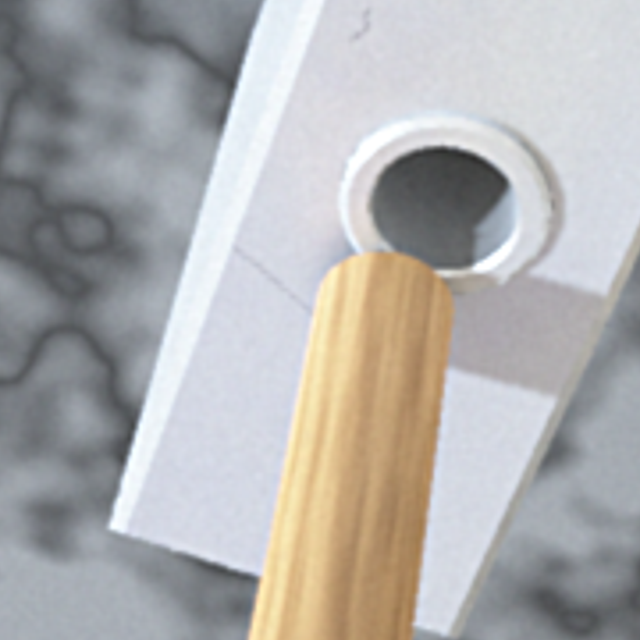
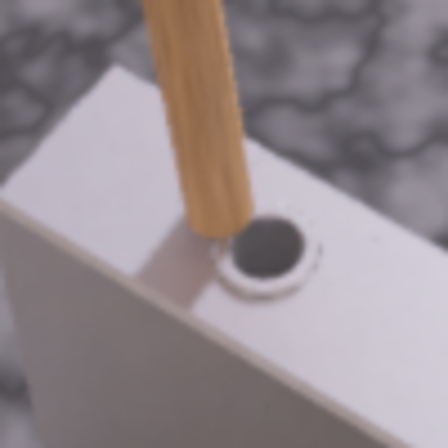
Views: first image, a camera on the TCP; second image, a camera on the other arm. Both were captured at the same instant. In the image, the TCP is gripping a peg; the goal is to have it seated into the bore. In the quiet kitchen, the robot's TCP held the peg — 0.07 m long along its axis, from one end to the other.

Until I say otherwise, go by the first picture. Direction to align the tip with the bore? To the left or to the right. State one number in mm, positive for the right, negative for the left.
2.3
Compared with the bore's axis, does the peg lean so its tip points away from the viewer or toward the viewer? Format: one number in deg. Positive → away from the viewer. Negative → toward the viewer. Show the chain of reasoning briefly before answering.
If it were straight, the peg would be seen about 35° from end-on
It's seen about 37° from end-on
Its tail end leans 37 - 35 = 2° away from the viewer, so its tip points toward the viewer
So: -2
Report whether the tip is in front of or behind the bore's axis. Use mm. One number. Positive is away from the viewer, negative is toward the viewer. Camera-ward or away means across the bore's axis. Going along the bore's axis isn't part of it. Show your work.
The first picture: tip at [385, 307], bore at [444, 211]
The second picture: tip at [219, 208], bore at [266, 246]
Let g be the gap along the axis, d the offset away from the first picture's camera, and s the offset to the right in the first picture
s ≈ -2.3 mm
In the first picture it looks 5.7 mm out along the axis: 0.55 g + 0.84 d + 0.01 s = 5.7
In the second picture it looks -4.5 mm across the axis (right is positive): -0.86 d - 0.52 s = -4.5
Solving: g = 0.3 mm, d = 6.6 mm
So: 6.6
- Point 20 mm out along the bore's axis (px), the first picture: [410, 438]
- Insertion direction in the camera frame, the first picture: [0.05, -0.51, 0.86]
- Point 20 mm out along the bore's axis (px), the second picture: [253, 133]
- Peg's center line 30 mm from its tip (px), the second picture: [187, 32]
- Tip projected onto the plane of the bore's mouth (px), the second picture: [220, 209]
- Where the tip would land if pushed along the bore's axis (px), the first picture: [386, 305]
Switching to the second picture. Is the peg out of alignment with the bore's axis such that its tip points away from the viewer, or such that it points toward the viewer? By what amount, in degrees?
Toward, 1 degree
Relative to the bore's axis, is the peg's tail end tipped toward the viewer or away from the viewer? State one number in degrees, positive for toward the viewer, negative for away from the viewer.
-1
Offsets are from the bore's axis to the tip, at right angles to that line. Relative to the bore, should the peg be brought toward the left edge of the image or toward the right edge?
It should be brought toward the right edge.
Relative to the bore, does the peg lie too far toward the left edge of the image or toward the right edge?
It lies too far toward the left edge.
